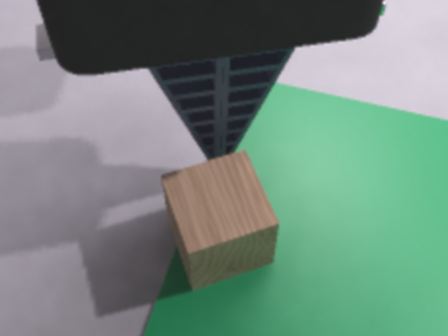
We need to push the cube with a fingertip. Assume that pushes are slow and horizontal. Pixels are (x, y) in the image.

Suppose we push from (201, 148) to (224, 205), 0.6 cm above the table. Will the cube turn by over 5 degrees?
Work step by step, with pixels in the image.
In the image, it goes mostly down.
The center of mass is at (219, 220). Projected to the push's height, it's at (219, 234).
The push's line passes right of the center of mass.
Pushing down, right of the center of mass, turns it clockwise.
Answer: Yes
